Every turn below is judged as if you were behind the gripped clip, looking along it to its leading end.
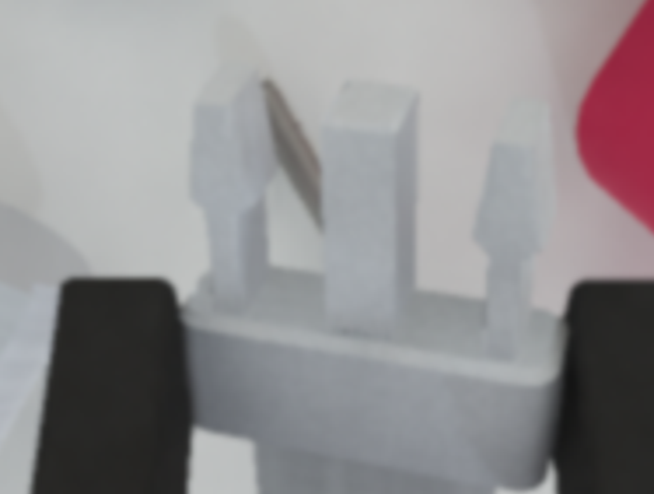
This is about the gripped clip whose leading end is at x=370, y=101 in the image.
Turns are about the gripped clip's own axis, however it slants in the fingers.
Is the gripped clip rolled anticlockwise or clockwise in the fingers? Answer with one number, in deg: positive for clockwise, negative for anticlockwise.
-15.5

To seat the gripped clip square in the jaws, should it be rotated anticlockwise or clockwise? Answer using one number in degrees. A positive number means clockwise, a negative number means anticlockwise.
15.5
